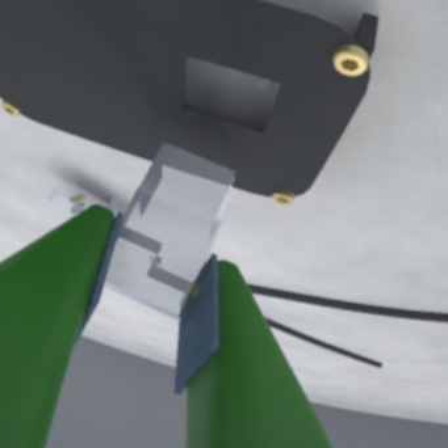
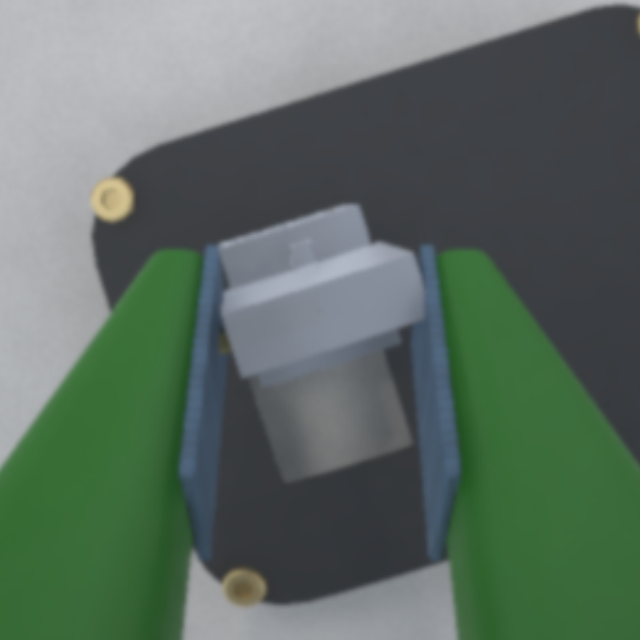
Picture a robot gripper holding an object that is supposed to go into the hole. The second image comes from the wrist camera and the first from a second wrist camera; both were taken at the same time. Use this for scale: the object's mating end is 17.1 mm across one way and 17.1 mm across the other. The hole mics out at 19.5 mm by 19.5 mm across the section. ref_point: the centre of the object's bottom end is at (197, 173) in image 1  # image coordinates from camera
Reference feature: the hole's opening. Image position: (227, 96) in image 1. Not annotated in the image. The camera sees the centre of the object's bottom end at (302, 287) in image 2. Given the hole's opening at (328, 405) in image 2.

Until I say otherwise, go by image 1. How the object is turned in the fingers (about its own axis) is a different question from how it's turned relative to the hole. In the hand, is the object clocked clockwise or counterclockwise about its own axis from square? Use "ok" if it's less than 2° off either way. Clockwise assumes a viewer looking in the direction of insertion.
Counterclockwise
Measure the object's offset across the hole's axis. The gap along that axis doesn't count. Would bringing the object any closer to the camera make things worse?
No
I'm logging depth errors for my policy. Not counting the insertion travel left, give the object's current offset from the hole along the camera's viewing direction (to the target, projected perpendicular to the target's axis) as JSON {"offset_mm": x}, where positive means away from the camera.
{"offset_mm": 18.4}
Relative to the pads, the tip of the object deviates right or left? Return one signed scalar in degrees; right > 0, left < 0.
5
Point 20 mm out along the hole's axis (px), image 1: (197, 179)
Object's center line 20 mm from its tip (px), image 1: (160, 248)
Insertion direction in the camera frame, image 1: [0.30, -0.79, 0.54]
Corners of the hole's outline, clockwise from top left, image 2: (241, 361), (373, 320), (414, 447), (283, 487)
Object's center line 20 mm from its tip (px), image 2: (316, 303)
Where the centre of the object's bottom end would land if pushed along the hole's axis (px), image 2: (303, 279)
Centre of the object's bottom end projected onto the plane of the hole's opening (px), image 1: (210, 136)
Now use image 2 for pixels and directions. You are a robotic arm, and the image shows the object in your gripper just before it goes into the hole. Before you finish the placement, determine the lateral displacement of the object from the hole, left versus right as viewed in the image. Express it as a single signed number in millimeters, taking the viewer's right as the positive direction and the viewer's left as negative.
-3.5 mm
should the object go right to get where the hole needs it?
yes
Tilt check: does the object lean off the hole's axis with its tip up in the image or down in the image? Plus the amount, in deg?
1° down
